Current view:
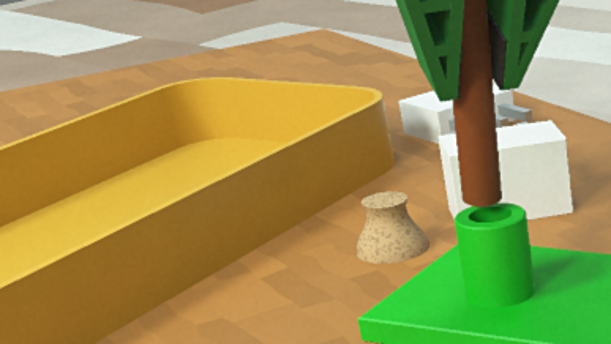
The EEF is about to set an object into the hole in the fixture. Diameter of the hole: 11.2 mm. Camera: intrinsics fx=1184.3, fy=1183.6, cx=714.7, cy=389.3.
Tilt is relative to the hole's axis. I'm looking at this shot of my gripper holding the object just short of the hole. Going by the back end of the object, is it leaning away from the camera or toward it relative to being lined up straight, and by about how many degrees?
Toward the camera, 7°
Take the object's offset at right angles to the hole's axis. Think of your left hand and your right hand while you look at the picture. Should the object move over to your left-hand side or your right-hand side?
It should move over to the right-hand side.
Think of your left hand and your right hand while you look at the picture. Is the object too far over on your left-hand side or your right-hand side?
It's too far over on the left-hand side.
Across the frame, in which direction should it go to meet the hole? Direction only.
right
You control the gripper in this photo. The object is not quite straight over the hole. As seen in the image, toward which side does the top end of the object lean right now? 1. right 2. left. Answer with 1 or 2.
1
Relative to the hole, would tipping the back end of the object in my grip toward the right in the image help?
No
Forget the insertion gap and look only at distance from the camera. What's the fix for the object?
Move it toward the camera.
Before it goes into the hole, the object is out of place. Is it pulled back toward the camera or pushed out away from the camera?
Pushed out
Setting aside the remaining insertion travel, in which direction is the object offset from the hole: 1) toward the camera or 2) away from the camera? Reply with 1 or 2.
2
